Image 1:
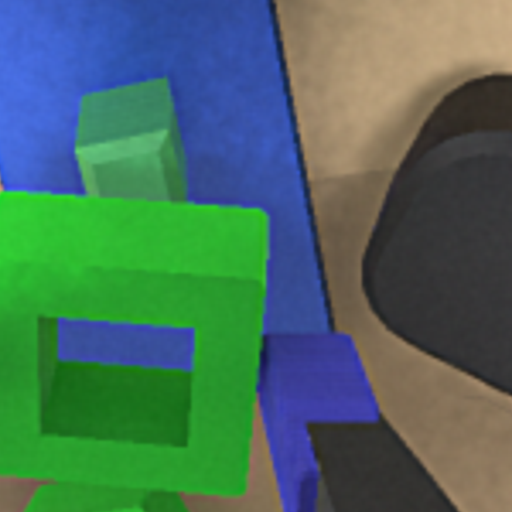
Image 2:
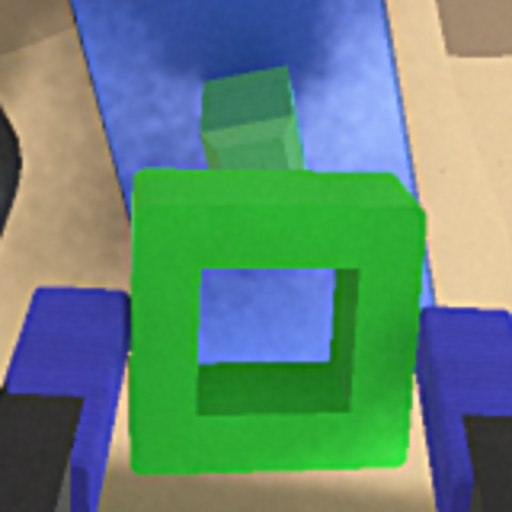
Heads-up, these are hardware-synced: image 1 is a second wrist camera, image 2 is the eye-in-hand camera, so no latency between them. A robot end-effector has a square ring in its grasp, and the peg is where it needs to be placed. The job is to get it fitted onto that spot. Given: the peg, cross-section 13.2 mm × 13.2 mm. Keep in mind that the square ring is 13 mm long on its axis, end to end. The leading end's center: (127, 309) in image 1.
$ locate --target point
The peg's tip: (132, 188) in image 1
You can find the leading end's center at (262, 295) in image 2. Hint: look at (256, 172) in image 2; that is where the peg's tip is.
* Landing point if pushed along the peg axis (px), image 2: (257, 174)
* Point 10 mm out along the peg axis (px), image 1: (131, 219)
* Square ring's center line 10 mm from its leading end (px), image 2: (273, 329)
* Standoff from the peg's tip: 35 mm
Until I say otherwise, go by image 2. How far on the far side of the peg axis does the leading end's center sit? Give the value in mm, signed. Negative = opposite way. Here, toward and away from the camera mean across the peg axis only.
0
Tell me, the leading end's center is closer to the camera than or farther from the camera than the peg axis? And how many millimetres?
0 mm
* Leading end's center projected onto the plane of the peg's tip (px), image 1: (131, 187)
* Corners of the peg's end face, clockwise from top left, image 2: (216, 149), (282, 136), (295, 196), (230, 208)
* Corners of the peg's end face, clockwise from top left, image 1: (91, 164), (158, 150), (172, 211), (107, 224)
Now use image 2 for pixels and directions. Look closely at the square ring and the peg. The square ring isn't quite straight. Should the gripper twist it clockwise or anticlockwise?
anticlockwise
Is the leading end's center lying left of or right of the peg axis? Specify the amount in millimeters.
0 mm
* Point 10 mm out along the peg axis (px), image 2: (257, 203)
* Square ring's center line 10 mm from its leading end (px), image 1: (118, 363)
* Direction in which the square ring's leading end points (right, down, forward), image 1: [0.12, -0.57, 0.81]
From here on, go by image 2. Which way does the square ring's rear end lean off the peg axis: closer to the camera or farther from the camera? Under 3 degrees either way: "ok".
Closer
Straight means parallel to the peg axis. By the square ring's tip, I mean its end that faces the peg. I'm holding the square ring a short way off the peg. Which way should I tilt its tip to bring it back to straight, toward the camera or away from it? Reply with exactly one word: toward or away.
toward
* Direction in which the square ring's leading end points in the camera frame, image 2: [-0.16, -0.26, 0.95]
